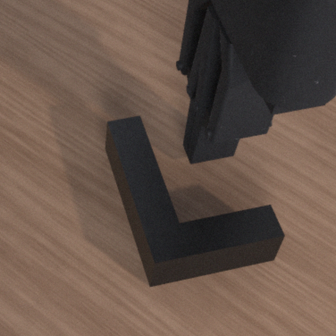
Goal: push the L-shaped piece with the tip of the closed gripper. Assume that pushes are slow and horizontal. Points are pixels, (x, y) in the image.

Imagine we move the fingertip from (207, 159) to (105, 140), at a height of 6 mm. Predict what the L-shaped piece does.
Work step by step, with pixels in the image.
In the image, it goes mostly left.
The center of mass is at (173, 213). Projected to the push's height, it's at (172, 219).
The push's line passes above the center of mass.
Pushing left, above the center of mass, turns it counterclockwise.
Answer: It slides, and turns counterclockwise by about 25° (seen from above).
